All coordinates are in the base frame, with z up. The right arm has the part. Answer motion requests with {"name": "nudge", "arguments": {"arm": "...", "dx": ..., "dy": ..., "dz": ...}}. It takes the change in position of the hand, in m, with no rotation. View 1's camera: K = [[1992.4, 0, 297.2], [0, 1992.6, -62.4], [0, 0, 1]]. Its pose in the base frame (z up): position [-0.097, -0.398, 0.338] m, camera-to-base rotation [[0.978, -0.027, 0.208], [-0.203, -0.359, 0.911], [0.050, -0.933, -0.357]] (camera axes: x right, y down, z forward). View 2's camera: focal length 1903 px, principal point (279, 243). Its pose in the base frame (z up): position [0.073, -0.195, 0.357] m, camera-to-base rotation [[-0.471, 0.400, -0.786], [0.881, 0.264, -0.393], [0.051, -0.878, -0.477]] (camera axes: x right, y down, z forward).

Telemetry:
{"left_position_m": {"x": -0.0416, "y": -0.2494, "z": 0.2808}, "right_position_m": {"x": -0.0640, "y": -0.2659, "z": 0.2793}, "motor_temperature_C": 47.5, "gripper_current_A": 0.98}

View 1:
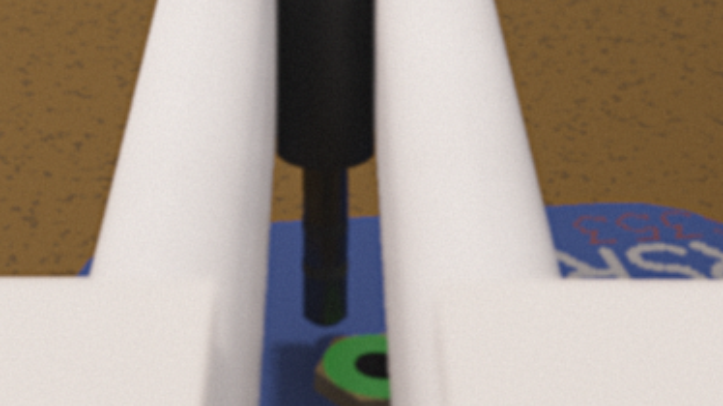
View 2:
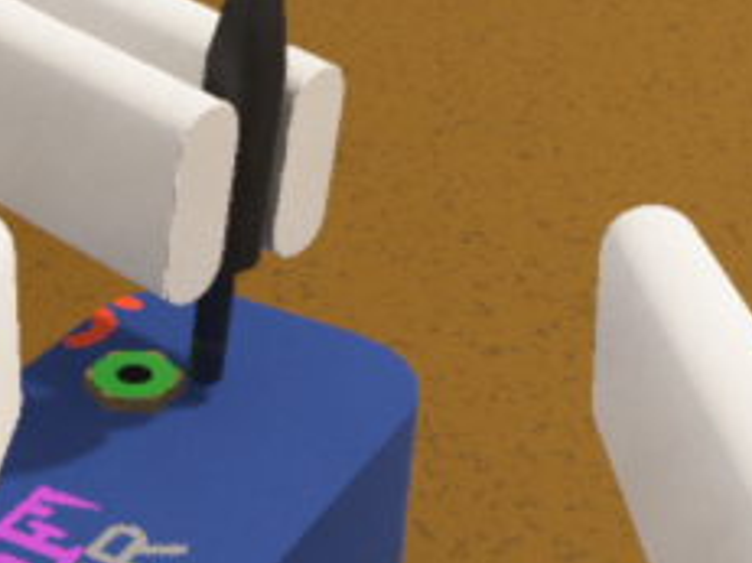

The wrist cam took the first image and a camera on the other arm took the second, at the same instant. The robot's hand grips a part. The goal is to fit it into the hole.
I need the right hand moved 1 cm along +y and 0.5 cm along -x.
{"name": "nudge", "arguments": {"arm": "right", "dx": -0.0050, "dy": 0.0100, "dz": 0.0000}}
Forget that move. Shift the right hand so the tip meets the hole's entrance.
{"name": "nudge", "arguments": {"arm": "right", "dx": 0.0027, "dy": -0.0063, "dz": -0.0002}}
